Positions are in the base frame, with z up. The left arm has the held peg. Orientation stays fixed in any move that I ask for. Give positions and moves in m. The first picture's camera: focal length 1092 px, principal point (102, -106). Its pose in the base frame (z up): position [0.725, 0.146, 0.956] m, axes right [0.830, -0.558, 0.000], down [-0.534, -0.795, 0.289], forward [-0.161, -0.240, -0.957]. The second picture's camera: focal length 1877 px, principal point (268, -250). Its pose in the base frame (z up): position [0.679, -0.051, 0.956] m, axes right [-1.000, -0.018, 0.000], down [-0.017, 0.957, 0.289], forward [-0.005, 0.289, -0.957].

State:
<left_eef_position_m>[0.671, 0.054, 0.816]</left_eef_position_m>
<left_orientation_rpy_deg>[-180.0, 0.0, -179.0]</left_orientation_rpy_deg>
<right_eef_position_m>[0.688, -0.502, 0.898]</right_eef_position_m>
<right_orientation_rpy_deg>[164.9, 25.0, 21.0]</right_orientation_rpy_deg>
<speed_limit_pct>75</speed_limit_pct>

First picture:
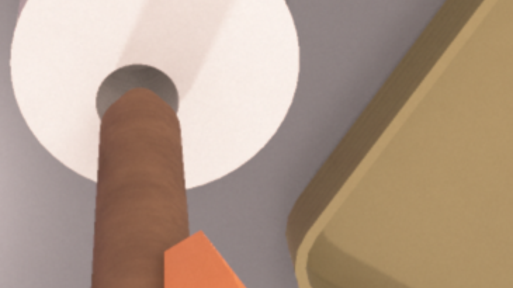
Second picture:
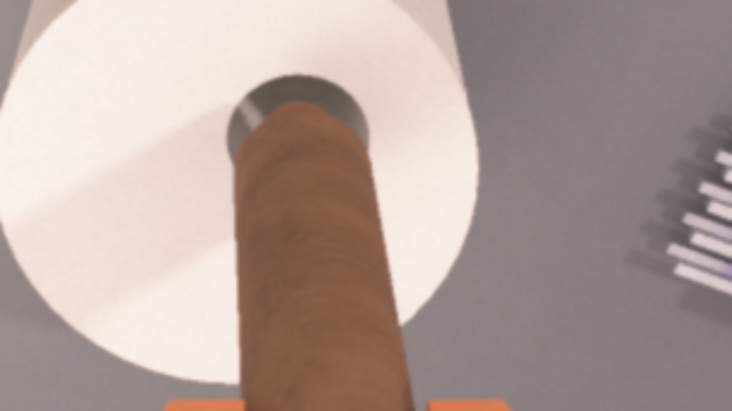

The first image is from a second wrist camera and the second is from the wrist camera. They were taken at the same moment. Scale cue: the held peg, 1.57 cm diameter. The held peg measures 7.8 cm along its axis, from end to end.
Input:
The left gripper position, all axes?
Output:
[0.671, 0.054, 0.816]

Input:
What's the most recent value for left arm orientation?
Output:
[-180.0, 0.0, -179.0]

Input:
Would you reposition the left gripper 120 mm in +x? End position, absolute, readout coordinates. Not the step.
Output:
[0.791, 0.054, 0.816]
